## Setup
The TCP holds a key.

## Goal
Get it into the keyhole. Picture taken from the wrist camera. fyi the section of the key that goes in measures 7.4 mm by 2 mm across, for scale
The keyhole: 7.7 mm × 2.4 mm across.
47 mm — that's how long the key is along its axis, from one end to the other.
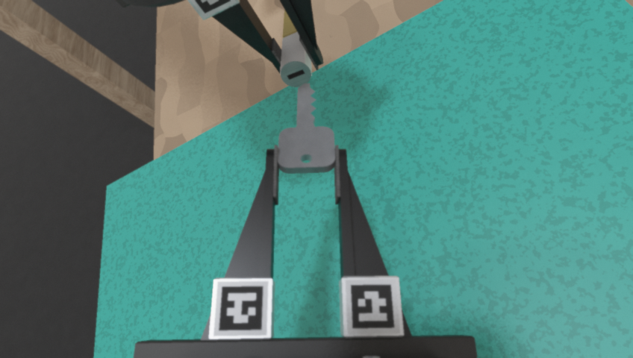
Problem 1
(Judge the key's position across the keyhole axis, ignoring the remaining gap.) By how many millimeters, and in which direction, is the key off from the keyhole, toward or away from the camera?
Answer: 3 mm toward the camera

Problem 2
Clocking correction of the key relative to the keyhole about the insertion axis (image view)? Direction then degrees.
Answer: CCW 22 deg

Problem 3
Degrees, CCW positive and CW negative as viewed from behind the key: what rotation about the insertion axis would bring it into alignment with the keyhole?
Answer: 22°

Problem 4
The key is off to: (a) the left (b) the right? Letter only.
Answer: b

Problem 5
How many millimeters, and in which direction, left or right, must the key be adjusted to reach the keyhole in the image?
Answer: 5 mm, left
